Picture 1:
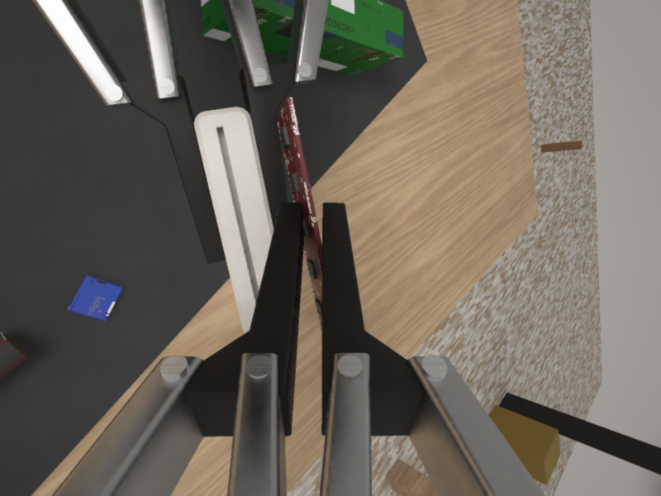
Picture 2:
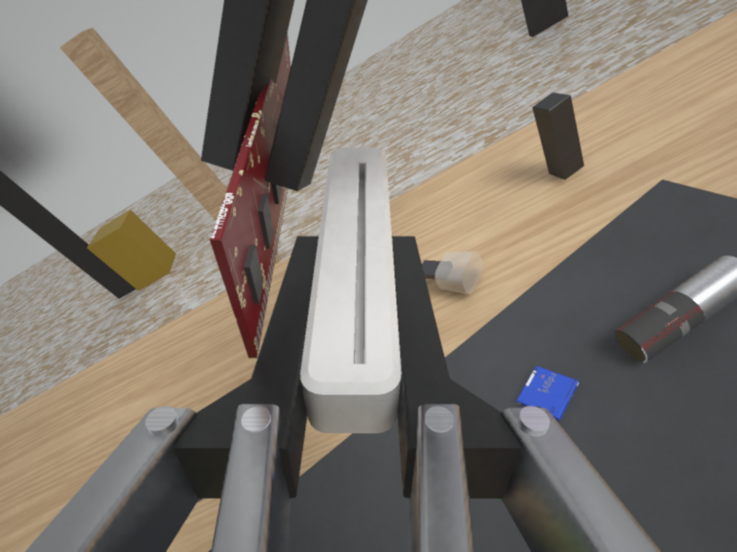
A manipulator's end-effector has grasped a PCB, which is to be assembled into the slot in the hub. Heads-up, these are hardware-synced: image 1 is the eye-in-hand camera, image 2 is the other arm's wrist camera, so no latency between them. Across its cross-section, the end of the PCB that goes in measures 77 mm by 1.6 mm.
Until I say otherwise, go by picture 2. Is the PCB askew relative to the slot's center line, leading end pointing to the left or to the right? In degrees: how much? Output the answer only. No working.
Left, 1.3°
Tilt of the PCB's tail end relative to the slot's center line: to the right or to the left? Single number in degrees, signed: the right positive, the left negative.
1.3
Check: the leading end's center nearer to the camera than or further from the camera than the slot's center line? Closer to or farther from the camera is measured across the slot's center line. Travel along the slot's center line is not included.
Further
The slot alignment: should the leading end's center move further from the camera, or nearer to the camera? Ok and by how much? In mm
Nearer, 3.1 mm
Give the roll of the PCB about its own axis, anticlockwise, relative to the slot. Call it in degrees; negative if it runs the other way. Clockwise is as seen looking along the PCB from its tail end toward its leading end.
0.5
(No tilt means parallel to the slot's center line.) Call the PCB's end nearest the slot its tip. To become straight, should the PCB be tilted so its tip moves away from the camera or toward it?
It should be tilted so its tip moves toward the camera.
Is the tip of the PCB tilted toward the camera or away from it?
away
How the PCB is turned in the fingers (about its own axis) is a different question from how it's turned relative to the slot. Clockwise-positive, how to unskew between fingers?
+11.7°
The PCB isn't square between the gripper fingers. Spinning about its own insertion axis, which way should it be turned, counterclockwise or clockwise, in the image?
clockwise
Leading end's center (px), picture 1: [301, 230]
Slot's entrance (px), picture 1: [244, 239]
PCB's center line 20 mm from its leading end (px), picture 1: [311, 234]
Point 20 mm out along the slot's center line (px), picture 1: [248, 250]
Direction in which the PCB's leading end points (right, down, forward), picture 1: [-0.21, -0.11, 0.97]
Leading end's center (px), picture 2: [279, 222]
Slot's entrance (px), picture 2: [361, 236]
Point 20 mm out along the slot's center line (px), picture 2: [360, 164]
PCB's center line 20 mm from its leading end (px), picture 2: [268, 151]
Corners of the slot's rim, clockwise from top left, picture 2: [359, 164], [365, 164], [364, 357], [353, 357]
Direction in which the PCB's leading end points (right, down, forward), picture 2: [-0.04, 0.66, 0.75]
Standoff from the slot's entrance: 3.9 mm
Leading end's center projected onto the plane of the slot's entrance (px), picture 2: [281, 235]
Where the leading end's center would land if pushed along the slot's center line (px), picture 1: [299, 228]
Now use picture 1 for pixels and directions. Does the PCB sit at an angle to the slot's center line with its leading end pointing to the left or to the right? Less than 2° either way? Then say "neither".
Right
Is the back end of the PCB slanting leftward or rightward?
It slants leftward.
